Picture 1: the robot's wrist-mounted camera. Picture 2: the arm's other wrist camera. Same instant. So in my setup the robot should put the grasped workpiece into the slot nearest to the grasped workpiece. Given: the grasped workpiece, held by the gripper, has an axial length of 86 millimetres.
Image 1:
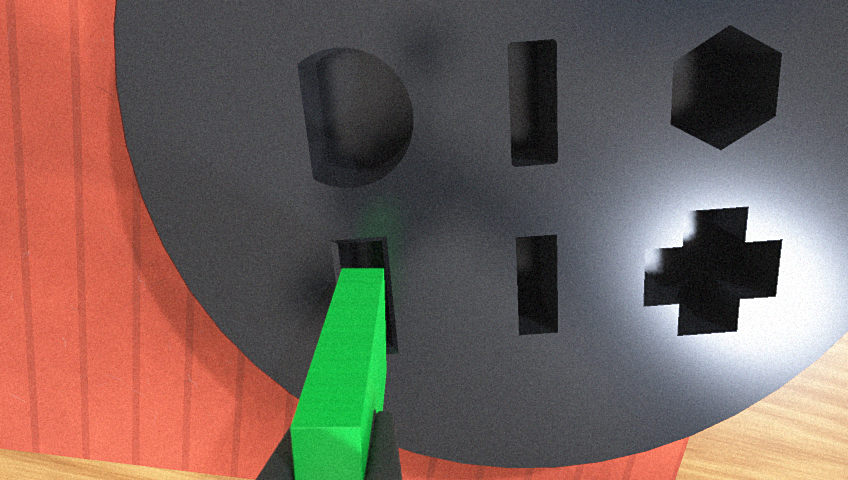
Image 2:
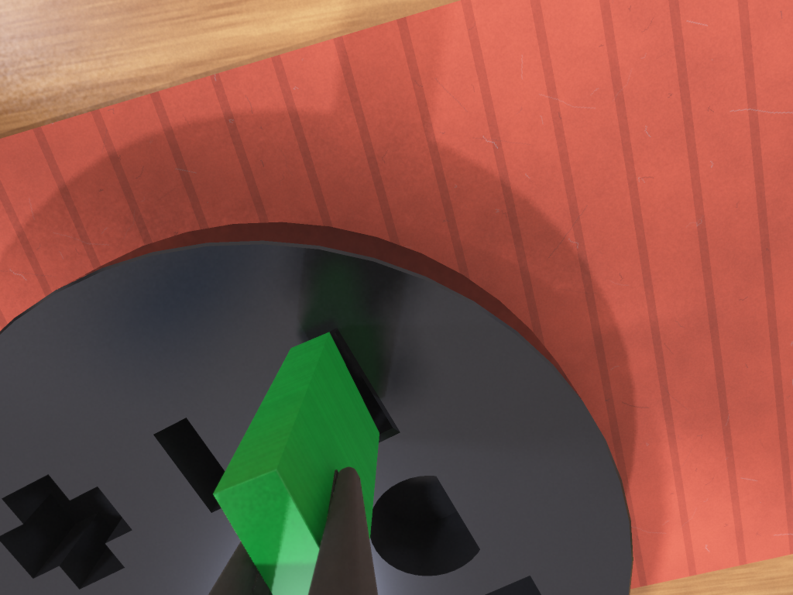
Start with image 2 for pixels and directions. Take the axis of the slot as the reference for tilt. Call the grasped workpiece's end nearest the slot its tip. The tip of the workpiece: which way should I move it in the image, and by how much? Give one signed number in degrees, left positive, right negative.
2°
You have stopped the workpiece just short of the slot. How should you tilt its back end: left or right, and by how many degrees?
Right, 2°
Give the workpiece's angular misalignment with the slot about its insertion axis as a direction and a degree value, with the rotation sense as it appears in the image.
clockwise 5 deg
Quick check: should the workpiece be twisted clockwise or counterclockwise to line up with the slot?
counterclockwise
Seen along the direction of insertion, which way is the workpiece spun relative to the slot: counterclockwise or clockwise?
It's spun clockwise.
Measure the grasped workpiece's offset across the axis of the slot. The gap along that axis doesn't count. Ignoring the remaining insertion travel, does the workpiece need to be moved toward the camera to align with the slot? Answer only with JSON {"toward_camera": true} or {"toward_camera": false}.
{"toward_camera": false}
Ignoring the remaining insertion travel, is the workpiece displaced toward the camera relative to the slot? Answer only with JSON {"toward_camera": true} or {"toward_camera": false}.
{"toward_camera": true}
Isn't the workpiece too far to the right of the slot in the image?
No
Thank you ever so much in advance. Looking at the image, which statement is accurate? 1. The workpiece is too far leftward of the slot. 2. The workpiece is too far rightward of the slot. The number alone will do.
1
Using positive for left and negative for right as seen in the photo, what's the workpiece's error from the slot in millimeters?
+3.3 mm
